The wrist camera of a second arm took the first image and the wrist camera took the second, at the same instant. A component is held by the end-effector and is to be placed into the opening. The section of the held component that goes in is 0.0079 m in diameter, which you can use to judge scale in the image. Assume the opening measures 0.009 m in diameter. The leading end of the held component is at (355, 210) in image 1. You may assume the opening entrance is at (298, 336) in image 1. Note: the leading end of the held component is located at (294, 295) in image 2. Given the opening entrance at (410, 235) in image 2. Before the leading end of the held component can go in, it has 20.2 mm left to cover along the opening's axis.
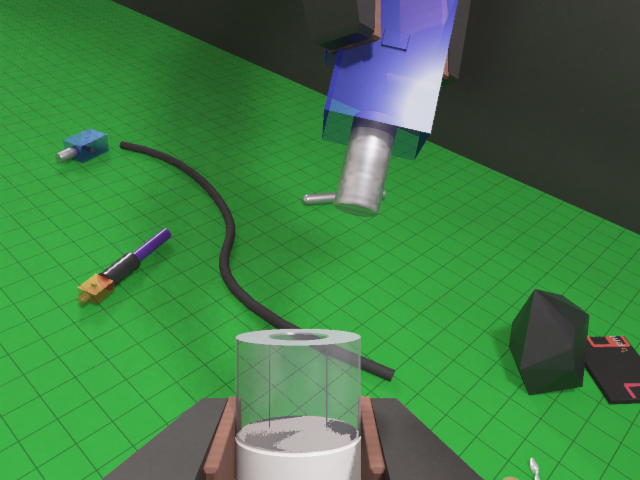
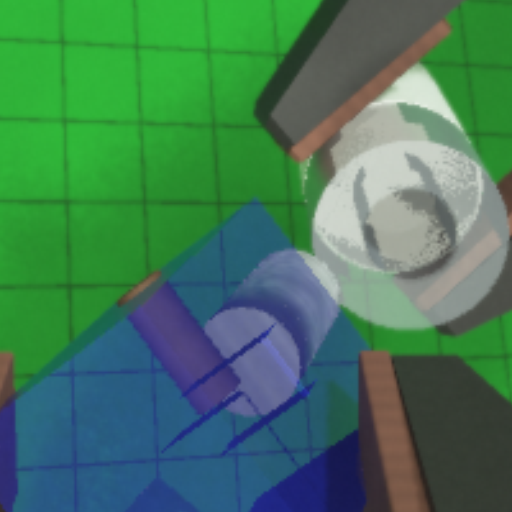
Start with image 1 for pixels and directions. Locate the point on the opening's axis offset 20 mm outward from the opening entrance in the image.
(298, 207)
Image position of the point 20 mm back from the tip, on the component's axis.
(379, 103)
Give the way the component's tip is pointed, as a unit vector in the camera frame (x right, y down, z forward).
[-0.23, 0.96, -0.18]
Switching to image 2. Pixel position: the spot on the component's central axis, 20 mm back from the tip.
(234, 378)
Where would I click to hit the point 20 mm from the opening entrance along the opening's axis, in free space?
(440, 318)
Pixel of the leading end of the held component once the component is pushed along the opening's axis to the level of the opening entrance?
(284, 214)
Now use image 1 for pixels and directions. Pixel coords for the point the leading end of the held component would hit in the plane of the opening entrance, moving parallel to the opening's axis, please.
(355, 329)
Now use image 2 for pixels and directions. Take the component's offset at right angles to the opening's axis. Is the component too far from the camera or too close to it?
Too close to the camera, by 5.0 mm.
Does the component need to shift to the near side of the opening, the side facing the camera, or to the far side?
far
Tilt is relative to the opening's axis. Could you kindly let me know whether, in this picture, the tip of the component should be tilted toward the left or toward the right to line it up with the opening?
The tip should be tilted toward the left.
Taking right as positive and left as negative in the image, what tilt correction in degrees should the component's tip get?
-13°
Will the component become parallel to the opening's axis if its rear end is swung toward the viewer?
no
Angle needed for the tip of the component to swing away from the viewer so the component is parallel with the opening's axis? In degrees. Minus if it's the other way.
-9
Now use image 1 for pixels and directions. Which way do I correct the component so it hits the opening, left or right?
left
